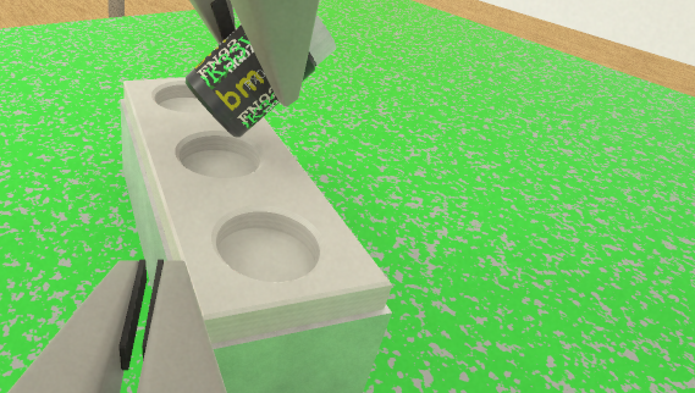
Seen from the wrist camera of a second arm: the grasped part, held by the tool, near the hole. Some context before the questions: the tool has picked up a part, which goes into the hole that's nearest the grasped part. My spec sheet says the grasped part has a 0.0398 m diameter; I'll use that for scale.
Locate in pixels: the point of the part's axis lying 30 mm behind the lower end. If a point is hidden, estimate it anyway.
(256,67)
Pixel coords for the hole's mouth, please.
(220,152)
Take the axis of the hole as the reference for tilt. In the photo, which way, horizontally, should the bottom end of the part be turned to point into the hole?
Right
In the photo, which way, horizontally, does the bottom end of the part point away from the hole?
Left
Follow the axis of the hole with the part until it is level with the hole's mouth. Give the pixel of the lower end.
(207,149)
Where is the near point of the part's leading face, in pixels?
(216,120)
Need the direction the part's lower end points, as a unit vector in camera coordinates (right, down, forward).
[-0.74, 0.66, 0.12]
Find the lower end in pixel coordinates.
(210,109)
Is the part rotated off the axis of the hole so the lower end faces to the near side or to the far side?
near side
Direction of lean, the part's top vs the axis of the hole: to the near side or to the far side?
far side
